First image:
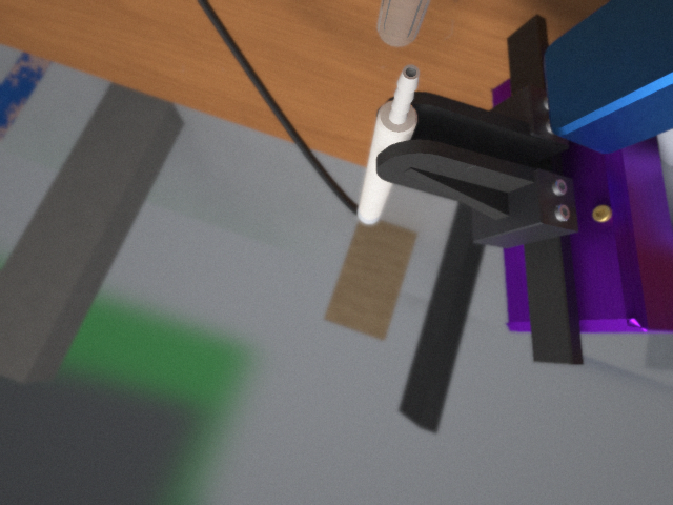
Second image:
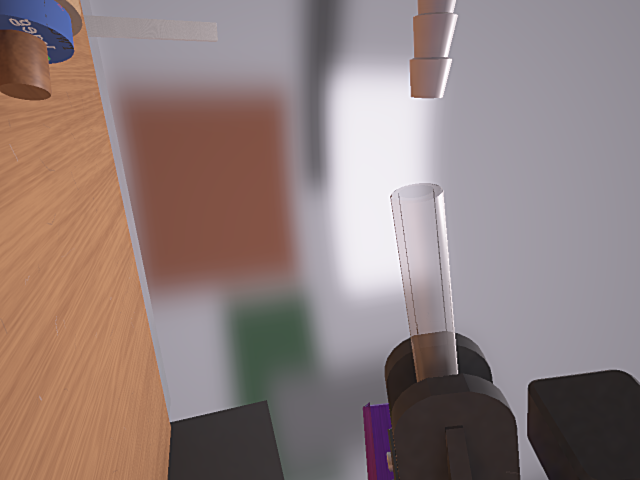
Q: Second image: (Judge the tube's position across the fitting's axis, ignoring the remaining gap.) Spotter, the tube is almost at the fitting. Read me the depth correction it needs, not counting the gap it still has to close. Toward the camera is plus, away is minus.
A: +5.2 mm

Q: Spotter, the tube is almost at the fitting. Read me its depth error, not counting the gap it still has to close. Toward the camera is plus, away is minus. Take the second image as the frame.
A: -5.2 mm

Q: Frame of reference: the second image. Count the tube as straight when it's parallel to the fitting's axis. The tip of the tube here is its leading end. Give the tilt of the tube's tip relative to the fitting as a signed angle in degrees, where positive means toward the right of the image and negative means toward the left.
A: -11°

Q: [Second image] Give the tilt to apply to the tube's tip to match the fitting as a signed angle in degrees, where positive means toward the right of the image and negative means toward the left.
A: +11°
